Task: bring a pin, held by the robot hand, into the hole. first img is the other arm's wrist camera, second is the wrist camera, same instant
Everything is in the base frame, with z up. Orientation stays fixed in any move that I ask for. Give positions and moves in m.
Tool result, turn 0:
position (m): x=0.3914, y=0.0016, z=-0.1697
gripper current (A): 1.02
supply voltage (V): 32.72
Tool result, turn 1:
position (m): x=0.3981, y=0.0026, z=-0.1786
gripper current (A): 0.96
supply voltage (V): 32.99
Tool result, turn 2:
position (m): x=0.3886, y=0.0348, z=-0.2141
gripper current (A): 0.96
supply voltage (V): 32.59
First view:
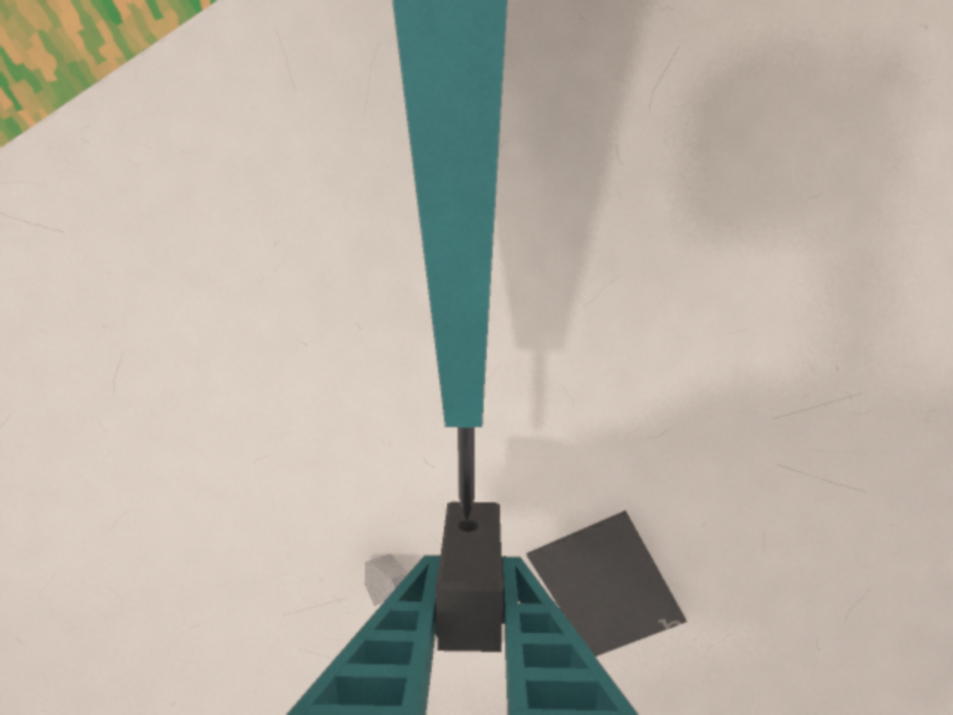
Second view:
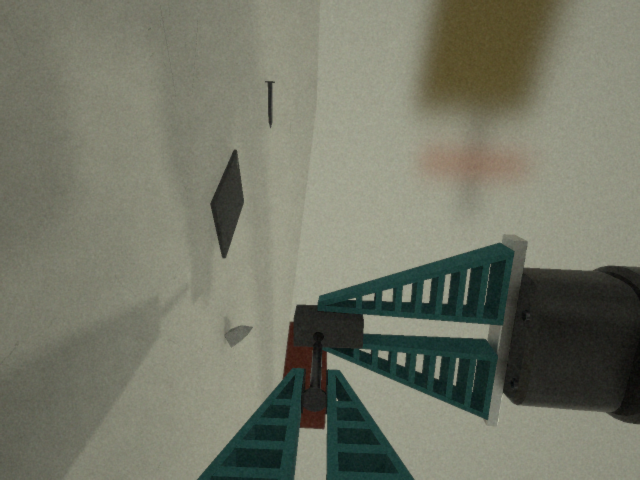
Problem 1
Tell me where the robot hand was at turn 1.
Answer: x=0.3981, y=0.0026, z=-0.1786
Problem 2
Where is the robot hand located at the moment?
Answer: x=0.3886, y=0.0348, z=-0.2141
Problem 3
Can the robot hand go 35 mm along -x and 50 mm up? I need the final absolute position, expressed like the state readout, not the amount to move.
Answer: x=0.3536, y=0.0348, z=-0.1641
